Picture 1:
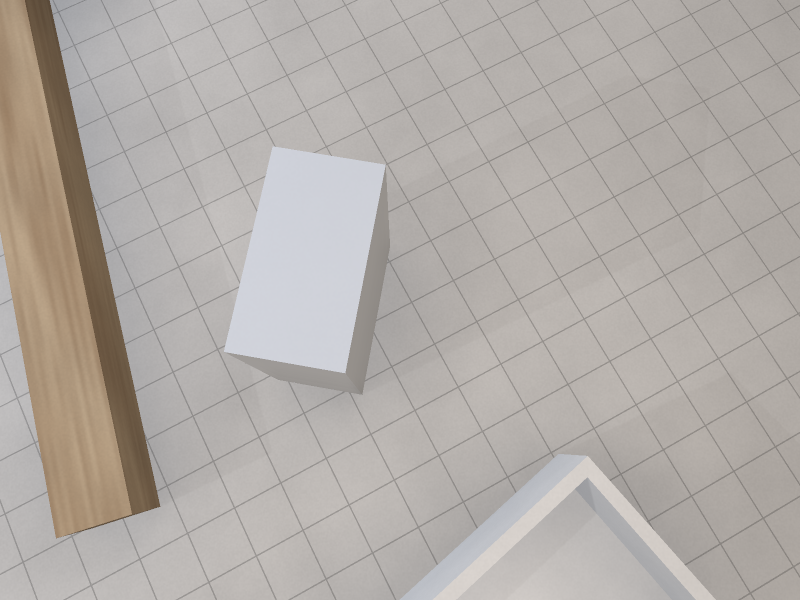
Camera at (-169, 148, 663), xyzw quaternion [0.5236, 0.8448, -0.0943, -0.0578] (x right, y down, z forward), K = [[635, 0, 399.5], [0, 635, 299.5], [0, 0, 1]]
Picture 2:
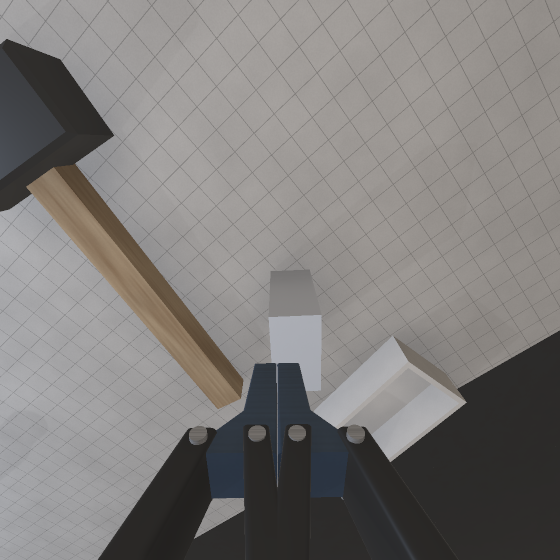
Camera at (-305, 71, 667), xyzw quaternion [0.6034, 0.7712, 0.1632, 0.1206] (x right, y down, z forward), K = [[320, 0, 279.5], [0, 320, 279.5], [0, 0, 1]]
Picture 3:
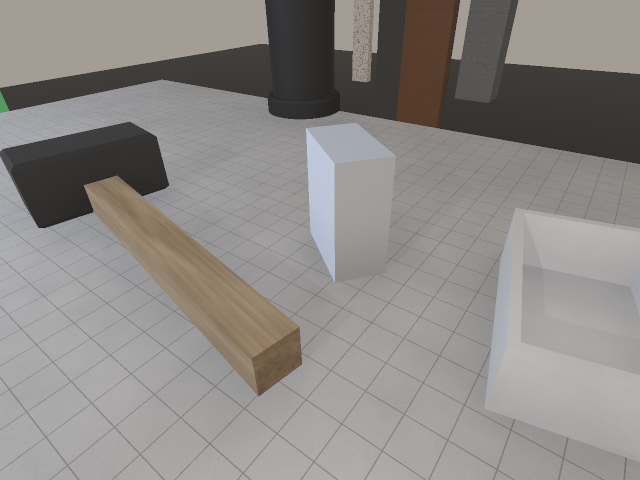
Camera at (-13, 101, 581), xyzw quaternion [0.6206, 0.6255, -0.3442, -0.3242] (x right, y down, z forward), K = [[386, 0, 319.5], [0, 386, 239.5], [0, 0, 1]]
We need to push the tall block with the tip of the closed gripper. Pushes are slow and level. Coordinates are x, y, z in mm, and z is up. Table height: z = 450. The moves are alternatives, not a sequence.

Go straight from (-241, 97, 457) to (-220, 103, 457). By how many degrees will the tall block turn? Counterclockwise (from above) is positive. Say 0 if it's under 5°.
0

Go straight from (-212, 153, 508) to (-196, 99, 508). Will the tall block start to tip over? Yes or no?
Yes

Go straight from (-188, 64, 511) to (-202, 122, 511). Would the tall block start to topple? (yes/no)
yes
